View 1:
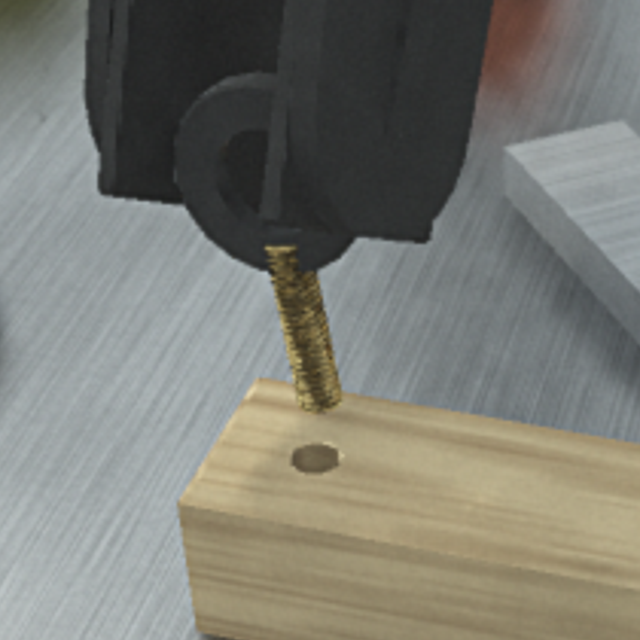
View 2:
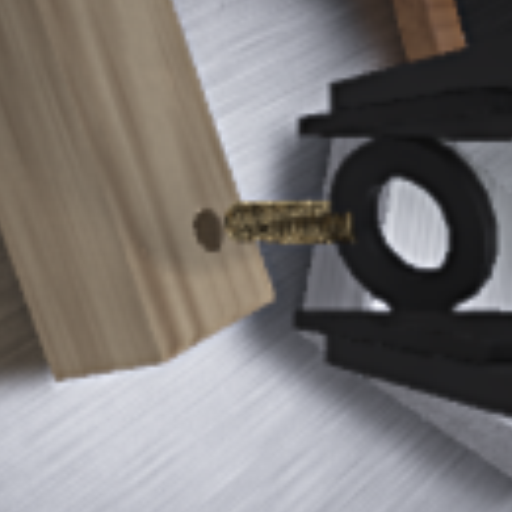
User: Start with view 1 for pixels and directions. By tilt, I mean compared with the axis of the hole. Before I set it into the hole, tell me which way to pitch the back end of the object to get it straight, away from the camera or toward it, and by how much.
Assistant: Toward the camera by 9.3°

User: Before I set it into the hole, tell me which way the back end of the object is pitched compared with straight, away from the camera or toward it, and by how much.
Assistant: Away from the camera by 9.3°

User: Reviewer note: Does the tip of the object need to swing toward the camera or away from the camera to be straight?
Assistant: The tip needs to swing 9.3° away from the camera.

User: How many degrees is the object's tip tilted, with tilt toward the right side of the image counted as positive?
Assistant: 6.6°

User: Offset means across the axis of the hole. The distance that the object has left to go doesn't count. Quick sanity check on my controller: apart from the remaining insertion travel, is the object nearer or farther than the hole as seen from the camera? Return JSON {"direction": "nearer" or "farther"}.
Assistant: {"direction": "farther"}

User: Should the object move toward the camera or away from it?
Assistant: toward

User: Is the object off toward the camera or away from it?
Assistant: away

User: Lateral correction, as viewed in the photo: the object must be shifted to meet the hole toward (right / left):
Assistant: Left
